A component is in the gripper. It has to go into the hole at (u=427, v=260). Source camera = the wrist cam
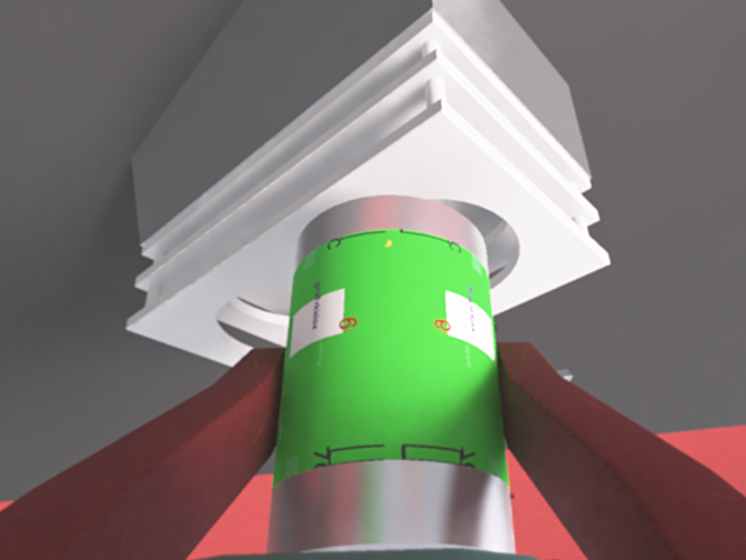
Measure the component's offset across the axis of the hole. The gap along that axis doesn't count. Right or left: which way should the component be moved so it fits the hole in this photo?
right

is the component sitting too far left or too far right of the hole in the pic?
too far left

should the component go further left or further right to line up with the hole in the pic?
further right

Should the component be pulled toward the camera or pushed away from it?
pushed

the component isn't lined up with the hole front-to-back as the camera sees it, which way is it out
forward, toward the camera

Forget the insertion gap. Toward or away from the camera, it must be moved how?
Away from the camera

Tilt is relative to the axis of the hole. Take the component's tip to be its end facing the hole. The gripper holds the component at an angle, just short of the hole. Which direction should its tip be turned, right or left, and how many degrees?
Left, 1.6 degrees
